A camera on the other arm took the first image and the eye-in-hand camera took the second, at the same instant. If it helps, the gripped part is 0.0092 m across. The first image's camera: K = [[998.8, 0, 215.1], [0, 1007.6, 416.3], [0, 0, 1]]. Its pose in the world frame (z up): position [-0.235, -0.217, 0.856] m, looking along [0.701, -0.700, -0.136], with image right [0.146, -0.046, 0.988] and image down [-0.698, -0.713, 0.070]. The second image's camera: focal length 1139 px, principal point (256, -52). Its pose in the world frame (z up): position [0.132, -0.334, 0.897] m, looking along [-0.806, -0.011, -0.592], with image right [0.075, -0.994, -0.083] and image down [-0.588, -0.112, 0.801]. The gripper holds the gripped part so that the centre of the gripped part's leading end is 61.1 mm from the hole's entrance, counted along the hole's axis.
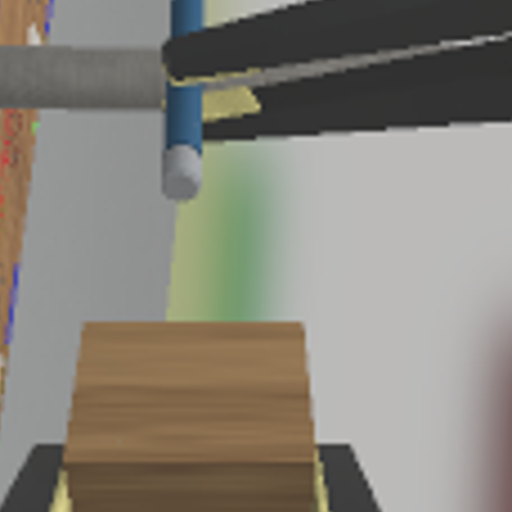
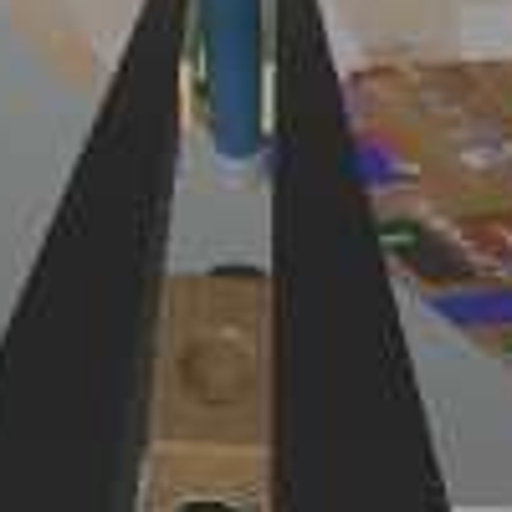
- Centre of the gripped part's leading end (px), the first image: (180, 188)
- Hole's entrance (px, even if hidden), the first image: (203, 371)
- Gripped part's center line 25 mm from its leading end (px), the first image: (183, 121)
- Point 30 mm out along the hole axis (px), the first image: (205, 271)
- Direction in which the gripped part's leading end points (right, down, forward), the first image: [0.00, 0.78, -0.63]
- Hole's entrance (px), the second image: (218, 365)
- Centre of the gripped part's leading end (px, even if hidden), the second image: (242, 171)
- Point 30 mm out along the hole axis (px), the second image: (228, 293)
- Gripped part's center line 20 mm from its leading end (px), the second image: (237, 98)
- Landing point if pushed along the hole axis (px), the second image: (219, 338)
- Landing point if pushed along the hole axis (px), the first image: (172, 371)

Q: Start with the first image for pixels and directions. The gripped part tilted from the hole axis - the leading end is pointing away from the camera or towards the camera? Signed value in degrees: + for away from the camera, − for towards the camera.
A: 7

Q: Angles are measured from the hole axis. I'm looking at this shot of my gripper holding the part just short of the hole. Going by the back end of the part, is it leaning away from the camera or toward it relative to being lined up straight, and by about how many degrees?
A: Toward the camera, 7°

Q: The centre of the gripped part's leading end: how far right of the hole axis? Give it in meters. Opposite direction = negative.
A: -0.0056
